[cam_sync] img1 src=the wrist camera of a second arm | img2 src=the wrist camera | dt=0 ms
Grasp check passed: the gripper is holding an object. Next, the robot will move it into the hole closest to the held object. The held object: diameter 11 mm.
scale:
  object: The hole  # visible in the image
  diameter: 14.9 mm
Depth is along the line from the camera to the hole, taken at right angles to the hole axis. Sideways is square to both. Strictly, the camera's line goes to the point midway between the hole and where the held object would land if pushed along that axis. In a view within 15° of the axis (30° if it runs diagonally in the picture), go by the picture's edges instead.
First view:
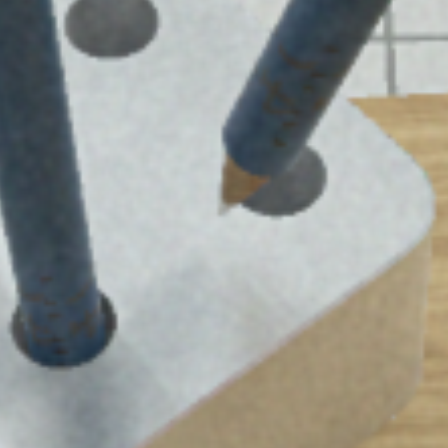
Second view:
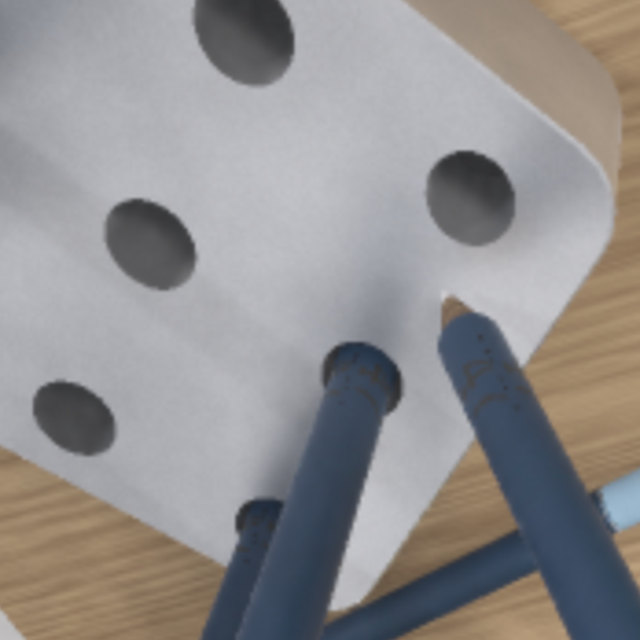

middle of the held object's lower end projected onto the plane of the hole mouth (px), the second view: (449, 277)
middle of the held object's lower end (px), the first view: (220, 213)
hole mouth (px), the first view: (277, 176)
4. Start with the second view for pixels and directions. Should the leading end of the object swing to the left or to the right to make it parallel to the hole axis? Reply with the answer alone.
right
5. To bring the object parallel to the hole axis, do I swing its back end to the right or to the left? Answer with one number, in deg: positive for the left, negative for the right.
18
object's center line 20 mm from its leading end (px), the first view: (261, 139)
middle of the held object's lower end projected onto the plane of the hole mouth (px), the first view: (222, 239)
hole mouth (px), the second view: (470, 199)
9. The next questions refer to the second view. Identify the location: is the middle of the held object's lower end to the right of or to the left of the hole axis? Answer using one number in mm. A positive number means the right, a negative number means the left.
-0.2
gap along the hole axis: 6.2 mm
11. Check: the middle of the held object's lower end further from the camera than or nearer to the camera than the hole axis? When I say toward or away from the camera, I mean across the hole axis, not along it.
further
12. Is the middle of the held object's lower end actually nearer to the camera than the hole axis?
no
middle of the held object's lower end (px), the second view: (444, 293)
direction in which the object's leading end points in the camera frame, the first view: [-0.35, 0.43, 0.83]
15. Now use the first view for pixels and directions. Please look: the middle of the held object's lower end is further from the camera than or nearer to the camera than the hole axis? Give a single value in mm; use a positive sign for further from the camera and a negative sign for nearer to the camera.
-10.9
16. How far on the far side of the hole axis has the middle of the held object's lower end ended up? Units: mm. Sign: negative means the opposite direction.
-10.9
